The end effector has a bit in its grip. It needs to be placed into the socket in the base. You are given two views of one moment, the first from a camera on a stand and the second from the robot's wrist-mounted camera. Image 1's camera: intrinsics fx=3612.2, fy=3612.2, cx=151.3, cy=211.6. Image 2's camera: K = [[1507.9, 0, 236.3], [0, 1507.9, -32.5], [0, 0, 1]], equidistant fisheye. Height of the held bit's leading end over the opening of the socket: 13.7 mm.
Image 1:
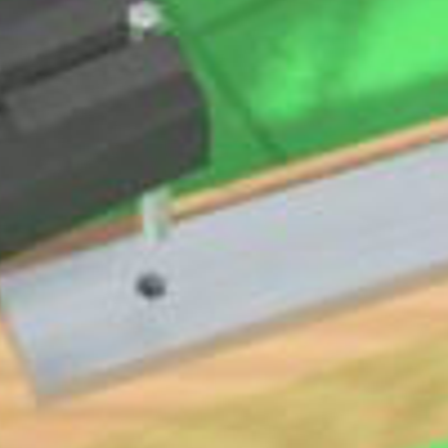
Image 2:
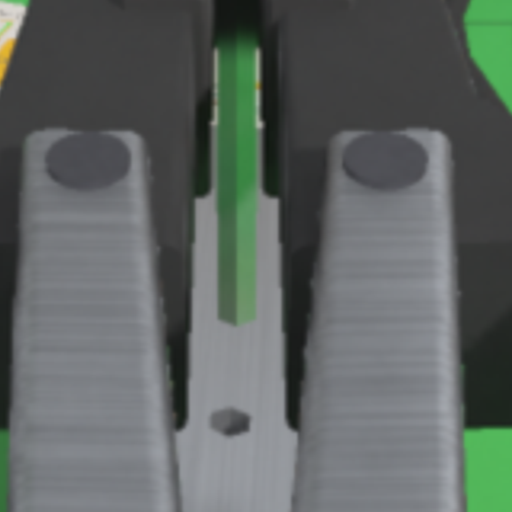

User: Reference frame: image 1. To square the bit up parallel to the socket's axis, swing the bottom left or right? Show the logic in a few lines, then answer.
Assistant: Bottom at [157, 231]
30 mm back along its center line: [149, 101]
If it were straight, that would be at [172, 105]
The difference has a component of 23.2 px left
At about 7.99 px/mm, that's 23.2 / 7.99 = 2.9 mm
Its rear end leans asin(2.9 / 30) = 6° that way, so its bottom points right
=> Left
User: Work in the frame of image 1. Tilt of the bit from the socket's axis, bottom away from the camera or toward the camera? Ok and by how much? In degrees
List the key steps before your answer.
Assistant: Bottom at [157, 231]
30 mm back along its center line: [149, 101]
If it were straight, that would be at [172, 105]
The difference has a component of 1.2 px away from the camera
At about 6.61 px/mm, that's 1.2 / 6.61 = 0.2 mm
Its rear end leans asin(0.2 / 30) = 0° that way
=> 0 deg
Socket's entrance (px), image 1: [151, 286]
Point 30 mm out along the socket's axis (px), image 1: [166, 165]
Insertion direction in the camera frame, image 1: [-0.06, 0.53, 0.84]
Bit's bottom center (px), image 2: [236, 313]
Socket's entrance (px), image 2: [230, 422]
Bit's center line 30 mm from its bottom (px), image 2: [236, 43]
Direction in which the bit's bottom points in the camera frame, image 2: [0.00, 0.87, 0.50]
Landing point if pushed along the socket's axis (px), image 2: [229, 422]
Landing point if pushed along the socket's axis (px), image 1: [151, 285]
